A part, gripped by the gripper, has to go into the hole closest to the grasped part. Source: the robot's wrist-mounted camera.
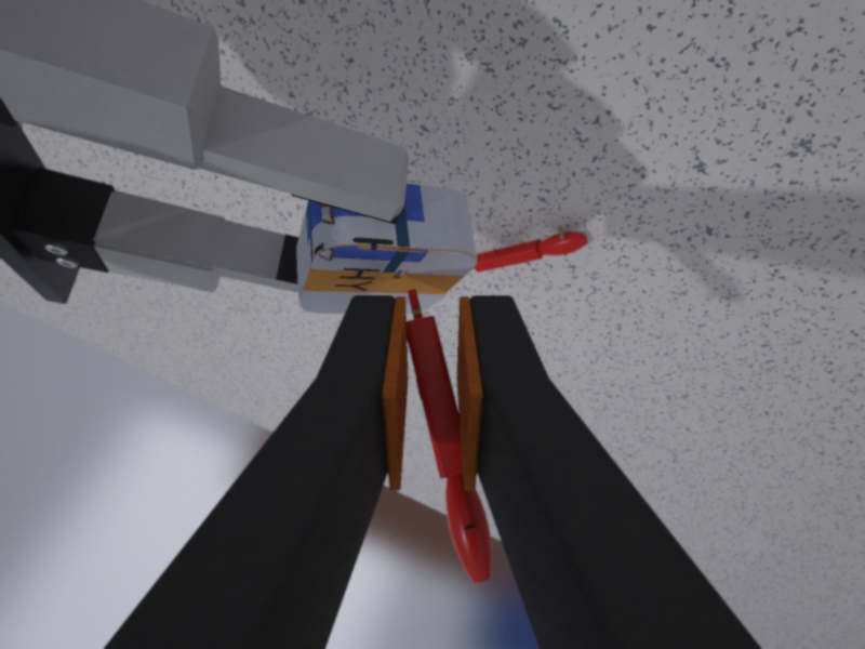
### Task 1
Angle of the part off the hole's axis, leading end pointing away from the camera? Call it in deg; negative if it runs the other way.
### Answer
-3
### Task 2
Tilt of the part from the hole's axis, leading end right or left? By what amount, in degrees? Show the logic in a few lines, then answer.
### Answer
Leading end at (411, 292)
50 mm back along its center line: (466, 518)
If it were straight, that would be at (438, 526)
The difference has a component of 30.0 px right
At about 4.91 px/mm, that's 30.0 / 4.91 = 6.1 mm
Its back end leans asin(6.1 / 50) = 7° that way, so its leading end points left
Final answer: 7 deg left
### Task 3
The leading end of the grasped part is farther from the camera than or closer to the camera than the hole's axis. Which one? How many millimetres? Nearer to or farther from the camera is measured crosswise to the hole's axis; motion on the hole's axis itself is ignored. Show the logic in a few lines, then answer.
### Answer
Leading end at (411, 292), hole at (400, 274)
Gap along the axis ≈ 5.3 mm
Pushed straight in, it lands at (409, 270)
Its miss has a component of 2.5 px closer to the camera
Scale that way ≈ 1.64 px/mm
Offset = 2.5 / 1.64 = 1.5 mm
Final answer: 1.5 mm closer
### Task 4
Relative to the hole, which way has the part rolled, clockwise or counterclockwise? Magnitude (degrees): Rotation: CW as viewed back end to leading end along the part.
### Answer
22 deg counterclockwise
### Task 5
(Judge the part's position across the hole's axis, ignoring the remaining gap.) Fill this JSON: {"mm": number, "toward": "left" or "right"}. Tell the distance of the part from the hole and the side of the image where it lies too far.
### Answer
{"mm": 2.3, "toward": "right"}
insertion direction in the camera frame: [-0.12, -0.96, 0.27]
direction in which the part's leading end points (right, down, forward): [-0.24, -0.95, 0.22]
